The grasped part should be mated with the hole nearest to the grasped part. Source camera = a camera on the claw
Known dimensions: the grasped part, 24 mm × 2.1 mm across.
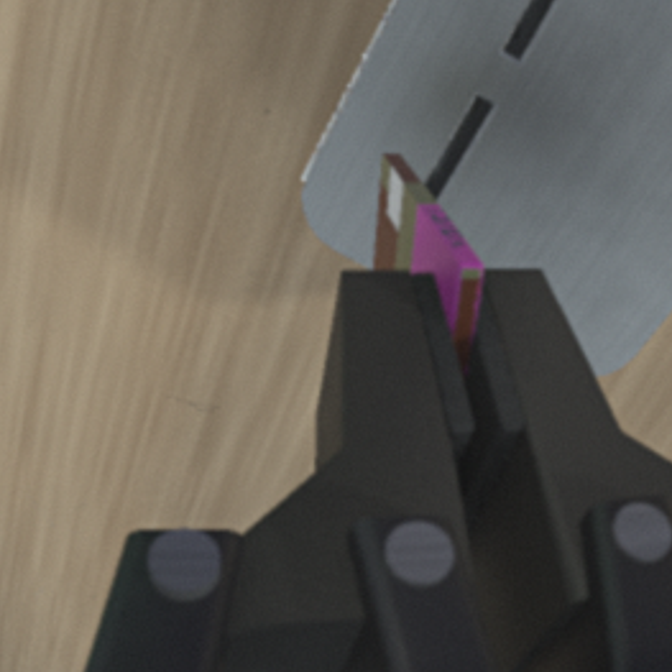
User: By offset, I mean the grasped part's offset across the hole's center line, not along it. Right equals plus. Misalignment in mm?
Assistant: -5.7 mm

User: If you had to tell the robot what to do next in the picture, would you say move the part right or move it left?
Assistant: I'd say move it right.

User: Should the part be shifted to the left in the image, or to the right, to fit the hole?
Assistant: It should be shifted to the right.

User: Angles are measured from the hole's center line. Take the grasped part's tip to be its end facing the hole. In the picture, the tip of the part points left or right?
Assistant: left

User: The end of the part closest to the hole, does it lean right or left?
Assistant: It leans left.

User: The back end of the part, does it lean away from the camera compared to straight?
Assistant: No

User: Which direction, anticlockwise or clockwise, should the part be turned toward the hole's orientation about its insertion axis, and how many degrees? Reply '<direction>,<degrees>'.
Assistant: clockwise,23

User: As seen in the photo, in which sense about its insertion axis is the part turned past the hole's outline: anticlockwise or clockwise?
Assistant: anticlockwise

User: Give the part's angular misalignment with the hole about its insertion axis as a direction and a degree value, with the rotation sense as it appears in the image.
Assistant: anticlockwise 23 deg

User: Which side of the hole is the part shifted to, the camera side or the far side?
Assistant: The far side, 2.2 mm.
